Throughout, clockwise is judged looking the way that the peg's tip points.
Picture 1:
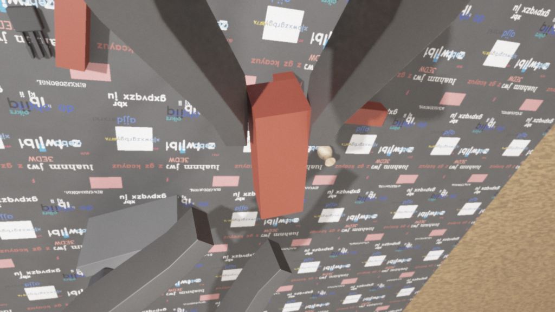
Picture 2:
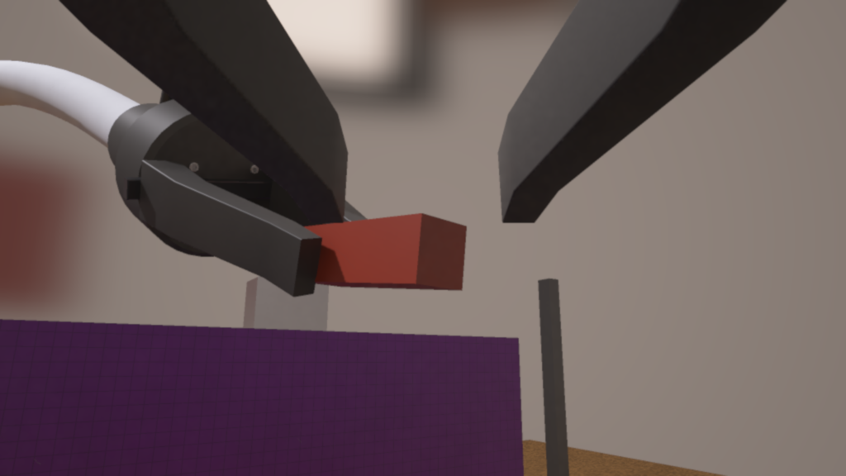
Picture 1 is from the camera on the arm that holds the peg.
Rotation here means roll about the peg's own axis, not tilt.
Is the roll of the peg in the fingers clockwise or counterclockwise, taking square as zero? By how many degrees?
counterclockwise, 13°

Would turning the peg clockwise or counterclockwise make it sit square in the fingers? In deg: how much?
clockwise, 13°

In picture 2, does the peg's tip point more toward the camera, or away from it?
toward

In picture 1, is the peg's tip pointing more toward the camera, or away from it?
away
